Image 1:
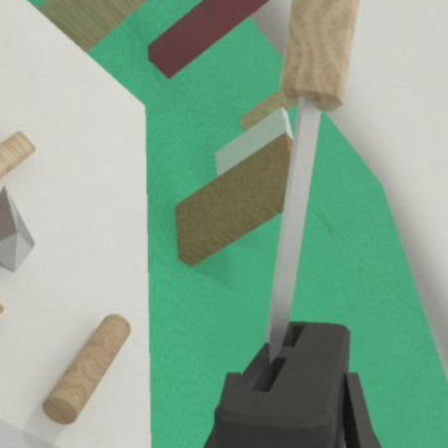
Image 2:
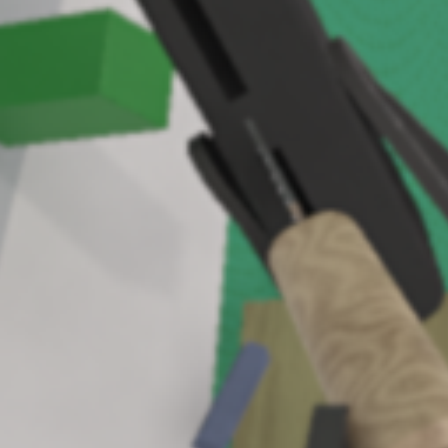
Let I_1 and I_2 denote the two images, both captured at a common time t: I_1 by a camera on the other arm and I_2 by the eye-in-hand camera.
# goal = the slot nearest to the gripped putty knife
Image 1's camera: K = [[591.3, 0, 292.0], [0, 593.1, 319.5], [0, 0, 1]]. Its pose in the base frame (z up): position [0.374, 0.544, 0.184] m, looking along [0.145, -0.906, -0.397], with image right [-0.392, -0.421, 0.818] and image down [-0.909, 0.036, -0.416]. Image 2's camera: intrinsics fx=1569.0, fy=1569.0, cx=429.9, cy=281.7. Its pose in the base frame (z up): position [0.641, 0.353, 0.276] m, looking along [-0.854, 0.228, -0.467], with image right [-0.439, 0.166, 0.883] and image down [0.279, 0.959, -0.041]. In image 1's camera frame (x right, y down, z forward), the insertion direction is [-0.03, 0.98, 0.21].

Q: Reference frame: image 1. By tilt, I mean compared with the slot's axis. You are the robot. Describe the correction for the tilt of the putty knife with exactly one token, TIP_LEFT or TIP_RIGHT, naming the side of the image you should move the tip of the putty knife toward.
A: TIP_RIGHT
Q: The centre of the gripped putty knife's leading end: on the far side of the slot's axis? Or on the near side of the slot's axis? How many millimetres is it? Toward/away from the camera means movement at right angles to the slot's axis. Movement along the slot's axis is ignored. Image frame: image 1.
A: Far side, 11.4 mm
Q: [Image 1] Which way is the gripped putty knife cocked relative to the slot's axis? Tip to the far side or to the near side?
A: Far side
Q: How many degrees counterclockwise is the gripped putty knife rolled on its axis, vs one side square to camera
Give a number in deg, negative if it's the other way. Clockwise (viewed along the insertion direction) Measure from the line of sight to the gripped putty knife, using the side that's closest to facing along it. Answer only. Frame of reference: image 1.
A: -10
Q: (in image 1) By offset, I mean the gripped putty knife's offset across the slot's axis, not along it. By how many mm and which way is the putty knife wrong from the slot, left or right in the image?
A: 0.8 mm right
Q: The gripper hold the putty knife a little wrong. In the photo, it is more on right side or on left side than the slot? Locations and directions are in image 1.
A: Right side
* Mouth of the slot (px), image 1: (270, 372)
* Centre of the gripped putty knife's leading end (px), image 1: (273, 357)
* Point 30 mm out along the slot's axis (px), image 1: (272, 257)
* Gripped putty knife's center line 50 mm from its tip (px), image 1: (300, 175)
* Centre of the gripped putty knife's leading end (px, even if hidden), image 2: (273, 172)
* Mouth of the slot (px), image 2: (305, 217)
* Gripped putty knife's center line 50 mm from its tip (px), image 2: (313, 247)
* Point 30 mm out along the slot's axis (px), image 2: (311, 271)
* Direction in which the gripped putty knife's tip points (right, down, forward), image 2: [-0.22, -0.31, 0.92]
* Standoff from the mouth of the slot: 0.8 mm
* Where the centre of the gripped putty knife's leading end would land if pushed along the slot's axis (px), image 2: (273, 171)
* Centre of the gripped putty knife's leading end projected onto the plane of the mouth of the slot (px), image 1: (273, 360)
